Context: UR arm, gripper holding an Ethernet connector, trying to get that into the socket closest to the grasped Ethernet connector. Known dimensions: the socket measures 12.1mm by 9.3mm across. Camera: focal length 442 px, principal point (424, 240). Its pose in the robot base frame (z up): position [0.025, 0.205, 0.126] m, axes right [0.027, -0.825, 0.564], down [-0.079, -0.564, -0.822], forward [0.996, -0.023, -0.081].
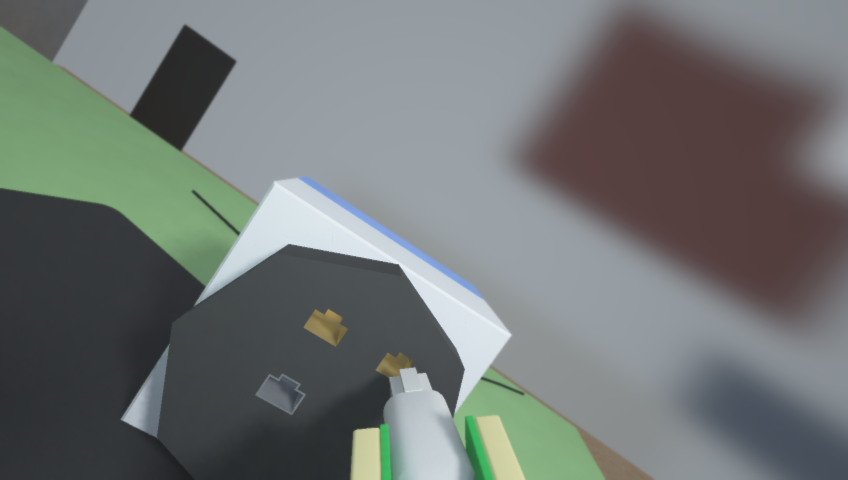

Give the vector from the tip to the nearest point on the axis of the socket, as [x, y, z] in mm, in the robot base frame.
[-0.6, 3.8, -0.2]

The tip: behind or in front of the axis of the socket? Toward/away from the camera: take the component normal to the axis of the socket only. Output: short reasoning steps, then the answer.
Tip at (408, 384), socket at (396, 370)
Gap along the axis ≈ 5.9 mm
Pushed straight in, it lands at (407, 375)
Its miss has a component of 6.5 px away from the viewer
Scale that way ≈ 2.84 px/mm
Offset = 6.5 / 2.84 = 2.3 mm
So: Behind

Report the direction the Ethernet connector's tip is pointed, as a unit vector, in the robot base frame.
[0.98, 0.19, -0.05]

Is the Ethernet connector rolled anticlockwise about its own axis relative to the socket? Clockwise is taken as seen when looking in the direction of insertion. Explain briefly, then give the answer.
Across its tip, its midline runs from (389, 386) to (426, 382)
Matched to the socket, that would run from (393, 375) to (423, 392)
So it's rolled about 37° anticlockwise
So: Yes

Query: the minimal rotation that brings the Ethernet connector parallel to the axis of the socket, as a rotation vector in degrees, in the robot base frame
[0, -3, -2]

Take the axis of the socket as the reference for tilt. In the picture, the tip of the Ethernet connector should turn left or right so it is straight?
right

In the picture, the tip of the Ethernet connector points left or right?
left

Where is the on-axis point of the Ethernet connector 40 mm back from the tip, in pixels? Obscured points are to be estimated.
(430, 465)

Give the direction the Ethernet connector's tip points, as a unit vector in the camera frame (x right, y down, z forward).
[-0.16, -0.14, 0.98]

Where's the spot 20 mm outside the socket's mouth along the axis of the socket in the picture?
(399, 402)

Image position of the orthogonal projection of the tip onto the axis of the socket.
(397, 379)
